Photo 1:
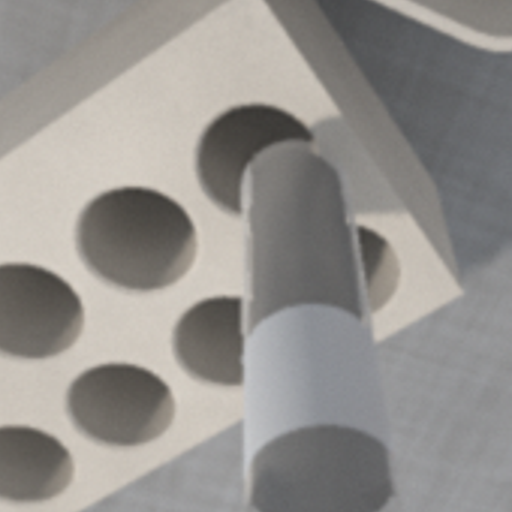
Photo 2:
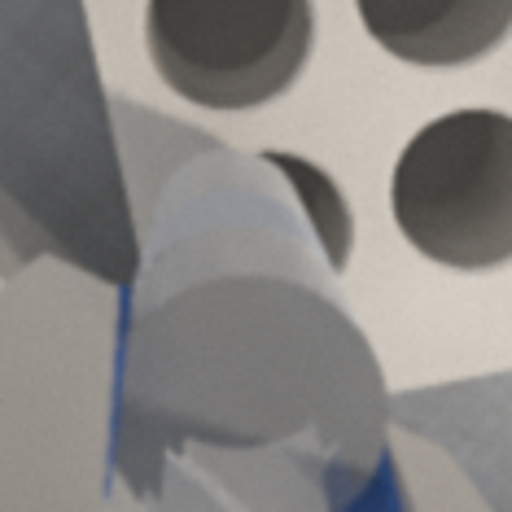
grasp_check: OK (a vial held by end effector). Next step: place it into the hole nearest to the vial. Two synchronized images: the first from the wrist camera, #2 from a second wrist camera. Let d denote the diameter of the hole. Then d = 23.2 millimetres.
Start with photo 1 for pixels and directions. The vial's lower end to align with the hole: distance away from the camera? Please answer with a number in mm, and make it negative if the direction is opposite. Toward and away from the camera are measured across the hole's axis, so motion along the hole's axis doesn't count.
-0.6

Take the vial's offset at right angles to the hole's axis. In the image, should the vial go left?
Yes

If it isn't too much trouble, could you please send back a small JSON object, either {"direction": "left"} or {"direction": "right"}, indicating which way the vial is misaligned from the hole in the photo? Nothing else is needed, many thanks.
{"direction": "right"}

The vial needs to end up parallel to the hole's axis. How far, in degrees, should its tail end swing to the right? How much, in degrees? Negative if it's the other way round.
-2.3

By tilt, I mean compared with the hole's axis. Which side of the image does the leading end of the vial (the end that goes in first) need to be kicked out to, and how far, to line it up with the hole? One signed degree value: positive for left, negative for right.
-2.3°

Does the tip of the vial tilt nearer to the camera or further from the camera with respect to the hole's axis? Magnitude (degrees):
nearer, 4.3°
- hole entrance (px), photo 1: (259, 164)
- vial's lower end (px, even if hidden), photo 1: (295, 186)
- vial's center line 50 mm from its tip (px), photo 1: (310, 352)
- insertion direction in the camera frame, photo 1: [-0.09, -0.60, 0.79]
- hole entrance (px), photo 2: (267, 232)
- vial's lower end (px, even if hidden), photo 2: (227, 220)
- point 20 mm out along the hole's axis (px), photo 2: (274, 267)
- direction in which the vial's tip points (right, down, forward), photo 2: [0.01, -0.20, 0.98]
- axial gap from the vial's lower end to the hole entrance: 7.6 mm
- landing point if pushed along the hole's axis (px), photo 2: (227, 209)
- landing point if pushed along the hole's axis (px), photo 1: (295, 169)

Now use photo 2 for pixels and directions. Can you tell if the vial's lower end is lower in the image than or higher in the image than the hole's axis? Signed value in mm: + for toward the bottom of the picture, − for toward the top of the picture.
-3.4

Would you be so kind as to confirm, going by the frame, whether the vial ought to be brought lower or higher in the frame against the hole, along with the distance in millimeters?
Lower, 3.4 mm
